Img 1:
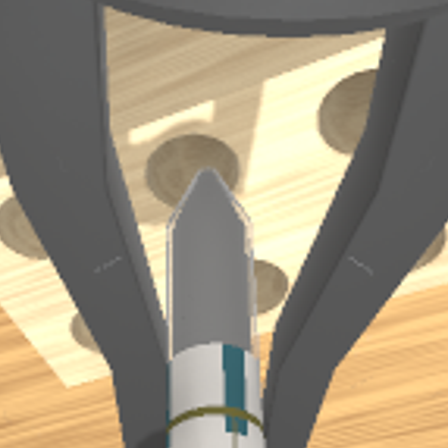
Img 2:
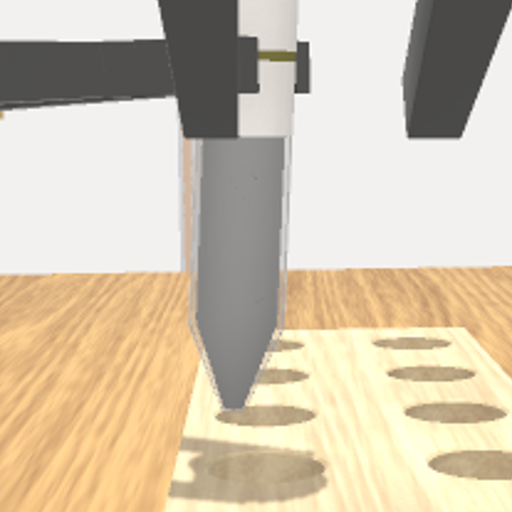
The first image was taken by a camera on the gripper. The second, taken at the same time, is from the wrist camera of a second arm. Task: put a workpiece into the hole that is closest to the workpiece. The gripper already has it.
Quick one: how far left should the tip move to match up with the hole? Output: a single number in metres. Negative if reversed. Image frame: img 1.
0.0033
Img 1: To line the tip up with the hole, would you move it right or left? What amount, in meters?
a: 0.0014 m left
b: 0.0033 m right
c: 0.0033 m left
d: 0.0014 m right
c
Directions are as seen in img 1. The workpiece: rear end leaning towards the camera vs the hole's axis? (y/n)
No
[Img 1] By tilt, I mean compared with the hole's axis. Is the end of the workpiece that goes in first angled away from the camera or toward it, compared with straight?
toward
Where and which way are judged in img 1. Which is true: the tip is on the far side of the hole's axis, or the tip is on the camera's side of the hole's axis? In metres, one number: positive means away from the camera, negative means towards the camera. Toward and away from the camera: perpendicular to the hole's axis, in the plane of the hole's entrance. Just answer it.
-0.0075
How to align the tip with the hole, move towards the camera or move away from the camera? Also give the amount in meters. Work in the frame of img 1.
0.0075 m away
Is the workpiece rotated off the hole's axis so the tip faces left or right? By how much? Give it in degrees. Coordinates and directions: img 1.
1 deg right
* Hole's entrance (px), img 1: (192, 175)
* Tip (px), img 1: (207, 174)
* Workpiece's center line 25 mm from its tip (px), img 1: (209, 262)
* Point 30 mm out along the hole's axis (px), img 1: (195, 269)
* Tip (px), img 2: (233, 410)
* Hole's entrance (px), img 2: (266, 465)
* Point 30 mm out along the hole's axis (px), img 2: (263, 304)
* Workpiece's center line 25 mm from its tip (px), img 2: (238, 280)
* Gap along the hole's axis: 0.0091 m
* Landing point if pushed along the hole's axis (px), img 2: (234, 458)
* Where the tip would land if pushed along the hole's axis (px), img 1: (206, 147)
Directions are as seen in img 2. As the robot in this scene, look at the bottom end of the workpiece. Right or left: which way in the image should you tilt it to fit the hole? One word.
right
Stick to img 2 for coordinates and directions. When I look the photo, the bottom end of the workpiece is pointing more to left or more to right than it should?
left
